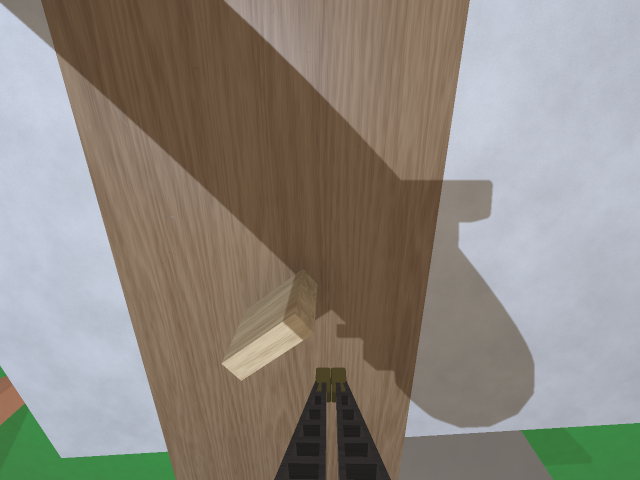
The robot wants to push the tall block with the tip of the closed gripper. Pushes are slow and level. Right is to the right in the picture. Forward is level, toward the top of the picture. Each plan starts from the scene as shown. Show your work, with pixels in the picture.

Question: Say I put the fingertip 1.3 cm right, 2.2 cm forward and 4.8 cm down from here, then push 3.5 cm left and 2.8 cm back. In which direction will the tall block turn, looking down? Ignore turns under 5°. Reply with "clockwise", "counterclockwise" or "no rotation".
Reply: Center of mass: (274, 319)
Path: (350, 287) to (296, 323)
The line of the push goes through the center of mass.
That leaves almost no lever to turn it.
Answer: no rotation

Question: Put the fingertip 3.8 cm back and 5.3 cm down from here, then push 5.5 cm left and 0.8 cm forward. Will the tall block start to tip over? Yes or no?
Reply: Center of mass: (274, 319)
Path: (329, 356) to (253, 345)
The push is 5.4 cm up, and the edge of the base is 1.1 cm past the center of mass.
Tipping takes table friction over about 0.2, and most tables have more.
Answer: Yes

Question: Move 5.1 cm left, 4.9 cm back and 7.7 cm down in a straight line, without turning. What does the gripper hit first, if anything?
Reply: Path of the gripper's tip: (330, 372) to (267, 343)
Height above the table: 10.6 cm to 2.9 cm
After 5.7 cm, a finger hits the tall block at (287, 349).
Answer: The tall block

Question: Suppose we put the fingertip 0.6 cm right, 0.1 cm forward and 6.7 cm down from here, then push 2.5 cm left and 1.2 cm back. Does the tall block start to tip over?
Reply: Center of mass: (274, 319)
Path: (338, 297) to (303, 311)
The push is 3.9 cm up, and the edge of the base is 3.1 cm past the center of mass.
Tipping takes table friction over about 0.8, and most tables have less.
Answer: No

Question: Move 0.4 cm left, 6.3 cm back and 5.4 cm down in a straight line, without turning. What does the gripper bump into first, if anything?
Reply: Path of the gripper's tip: (330, 372) to (323, 380)
Height above the table: 10.6 cm to 5.2 cm
Nothing is in the way.
Answer: Nothing
